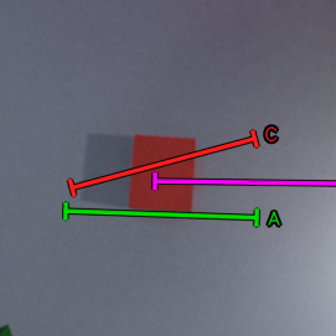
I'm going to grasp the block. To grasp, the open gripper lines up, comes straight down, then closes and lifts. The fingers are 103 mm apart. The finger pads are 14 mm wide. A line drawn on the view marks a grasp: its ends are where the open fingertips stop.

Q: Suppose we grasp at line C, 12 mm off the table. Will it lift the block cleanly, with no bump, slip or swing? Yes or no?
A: Yes
